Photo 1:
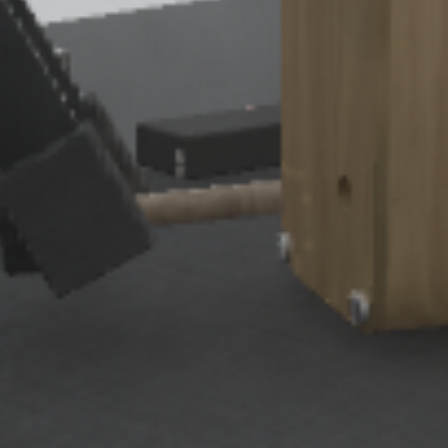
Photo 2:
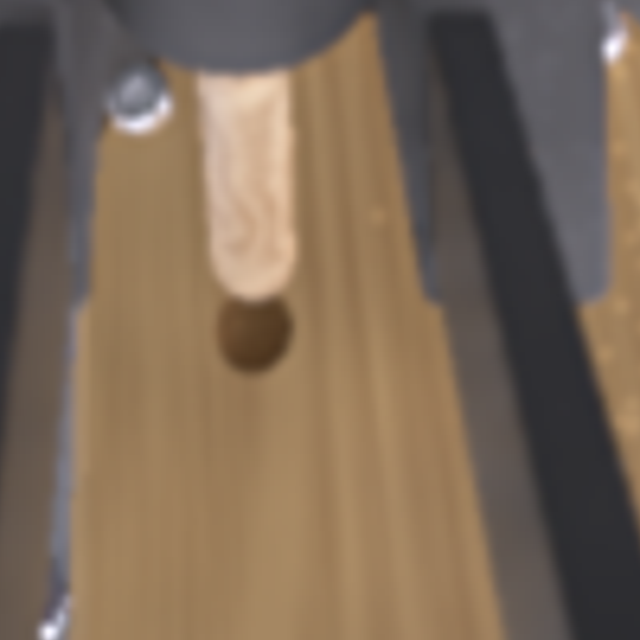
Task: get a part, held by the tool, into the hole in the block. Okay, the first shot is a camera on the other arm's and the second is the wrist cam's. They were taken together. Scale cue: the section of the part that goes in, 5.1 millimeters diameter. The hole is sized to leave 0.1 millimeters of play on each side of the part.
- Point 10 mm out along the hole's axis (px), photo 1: (283, 196)
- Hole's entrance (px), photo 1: (344, 192)
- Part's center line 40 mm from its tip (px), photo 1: (24, 224)
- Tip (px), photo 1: (281, 197)
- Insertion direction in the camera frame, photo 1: [0.97, -0.06, 0.22]
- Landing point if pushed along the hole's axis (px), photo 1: (338, 192)
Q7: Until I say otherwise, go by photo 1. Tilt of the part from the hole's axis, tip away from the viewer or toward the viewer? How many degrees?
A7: Toward, 15°
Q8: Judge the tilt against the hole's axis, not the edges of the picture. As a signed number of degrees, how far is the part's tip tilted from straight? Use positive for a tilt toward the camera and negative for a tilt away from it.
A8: +15°
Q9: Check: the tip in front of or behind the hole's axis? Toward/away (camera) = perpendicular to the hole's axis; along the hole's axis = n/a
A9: Behind
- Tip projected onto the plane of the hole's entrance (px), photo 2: (290, 313)
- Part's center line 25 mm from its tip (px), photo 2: (240, 16)
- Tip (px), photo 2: (252, 254)
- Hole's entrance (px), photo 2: (254, 328)
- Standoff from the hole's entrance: 9 mm
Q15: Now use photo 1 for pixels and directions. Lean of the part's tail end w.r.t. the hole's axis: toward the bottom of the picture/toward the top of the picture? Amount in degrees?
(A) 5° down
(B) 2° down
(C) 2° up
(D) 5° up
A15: B
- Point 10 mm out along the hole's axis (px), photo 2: (212, 267)
